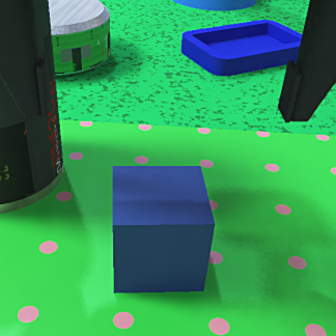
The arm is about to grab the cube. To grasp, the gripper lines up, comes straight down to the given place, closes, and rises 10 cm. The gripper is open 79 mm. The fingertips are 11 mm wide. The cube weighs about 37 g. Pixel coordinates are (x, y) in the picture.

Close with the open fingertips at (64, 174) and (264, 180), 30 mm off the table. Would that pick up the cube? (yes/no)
yes
